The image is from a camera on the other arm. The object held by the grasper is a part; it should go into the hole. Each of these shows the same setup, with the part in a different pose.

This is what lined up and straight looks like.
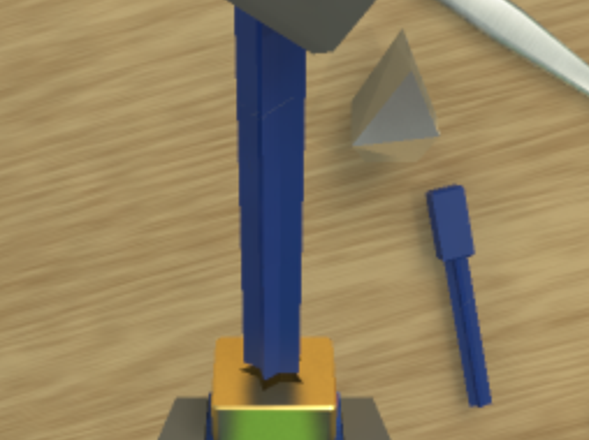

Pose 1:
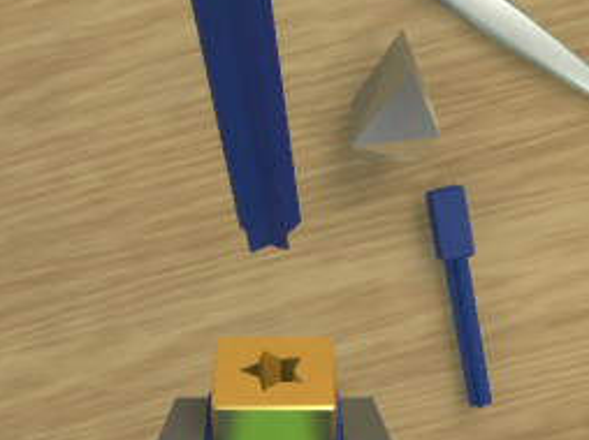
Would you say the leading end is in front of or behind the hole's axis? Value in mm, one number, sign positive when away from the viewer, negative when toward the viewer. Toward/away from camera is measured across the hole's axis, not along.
4.2
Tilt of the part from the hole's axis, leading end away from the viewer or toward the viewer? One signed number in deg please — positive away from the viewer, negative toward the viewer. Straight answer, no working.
17
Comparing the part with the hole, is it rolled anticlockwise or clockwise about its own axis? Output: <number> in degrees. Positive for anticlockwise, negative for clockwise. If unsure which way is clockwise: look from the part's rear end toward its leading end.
-20
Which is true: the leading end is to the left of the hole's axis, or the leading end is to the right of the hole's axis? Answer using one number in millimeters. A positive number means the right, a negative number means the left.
-0.6
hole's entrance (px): [274, 370]

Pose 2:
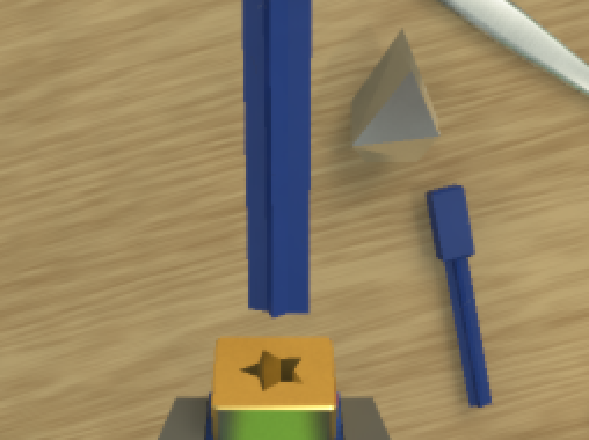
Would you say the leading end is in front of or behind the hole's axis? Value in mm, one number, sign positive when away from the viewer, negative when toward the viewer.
-1.6
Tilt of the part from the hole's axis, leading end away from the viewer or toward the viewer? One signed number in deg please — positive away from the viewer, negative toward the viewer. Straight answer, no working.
-15
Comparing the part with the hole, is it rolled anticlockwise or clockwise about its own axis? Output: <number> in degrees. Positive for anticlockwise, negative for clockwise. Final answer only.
4
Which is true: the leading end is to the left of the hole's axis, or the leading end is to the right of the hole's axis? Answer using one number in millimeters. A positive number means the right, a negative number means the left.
1.0
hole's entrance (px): [274, 370]

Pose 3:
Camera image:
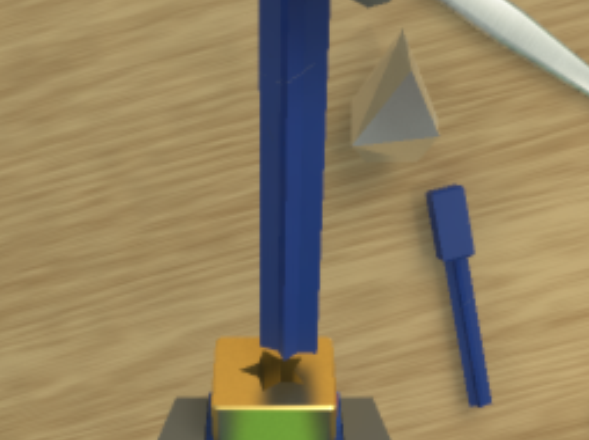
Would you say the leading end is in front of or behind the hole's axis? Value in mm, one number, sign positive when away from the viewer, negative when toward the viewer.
2.2
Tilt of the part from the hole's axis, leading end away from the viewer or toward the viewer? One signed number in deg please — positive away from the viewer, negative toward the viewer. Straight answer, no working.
-6
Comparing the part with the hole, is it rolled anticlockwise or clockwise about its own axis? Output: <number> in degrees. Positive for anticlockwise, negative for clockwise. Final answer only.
5
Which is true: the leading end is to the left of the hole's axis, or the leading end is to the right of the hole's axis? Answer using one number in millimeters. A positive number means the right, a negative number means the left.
2.6
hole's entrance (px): [274, 370]
